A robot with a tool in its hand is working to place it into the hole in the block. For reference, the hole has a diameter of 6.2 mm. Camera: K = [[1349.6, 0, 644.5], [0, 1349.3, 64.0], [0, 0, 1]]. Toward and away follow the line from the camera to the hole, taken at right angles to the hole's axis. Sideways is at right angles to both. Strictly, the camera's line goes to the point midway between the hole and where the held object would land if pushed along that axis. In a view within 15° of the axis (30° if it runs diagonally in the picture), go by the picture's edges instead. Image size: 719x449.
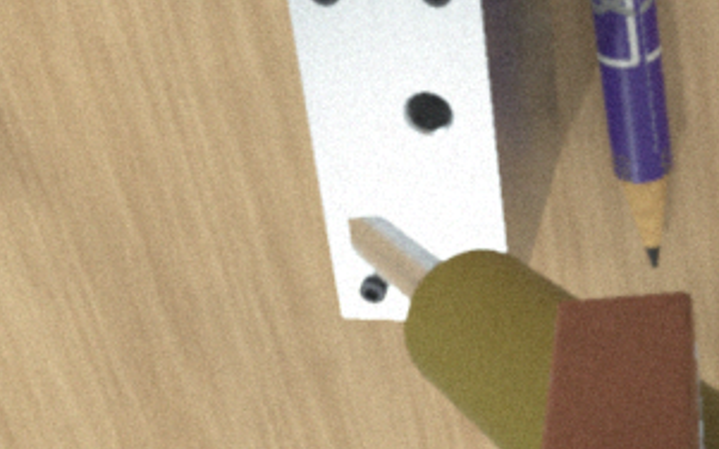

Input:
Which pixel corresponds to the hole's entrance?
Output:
[428, 114]
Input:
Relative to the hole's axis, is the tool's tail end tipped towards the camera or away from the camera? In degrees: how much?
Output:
33° towards
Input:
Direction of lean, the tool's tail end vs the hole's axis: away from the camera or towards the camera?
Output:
Towards
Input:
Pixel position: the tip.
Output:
[349, 219]
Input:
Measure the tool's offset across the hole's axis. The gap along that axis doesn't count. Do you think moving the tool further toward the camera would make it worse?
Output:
No
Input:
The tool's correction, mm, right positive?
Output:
3.2 mm
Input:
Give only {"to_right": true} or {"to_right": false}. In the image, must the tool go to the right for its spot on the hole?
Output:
{"to_right": true}
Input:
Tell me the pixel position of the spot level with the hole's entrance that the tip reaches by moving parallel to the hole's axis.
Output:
[399, 120]
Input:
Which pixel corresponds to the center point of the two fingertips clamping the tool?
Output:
[644, 443]
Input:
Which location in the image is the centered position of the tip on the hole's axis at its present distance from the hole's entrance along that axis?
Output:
[381, 213]
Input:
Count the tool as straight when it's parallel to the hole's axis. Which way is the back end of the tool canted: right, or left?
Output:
It's canted right.
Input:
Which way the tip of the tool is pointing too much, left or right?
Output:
It points too much to the left.
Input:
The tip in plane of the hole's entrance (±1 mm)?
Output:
No
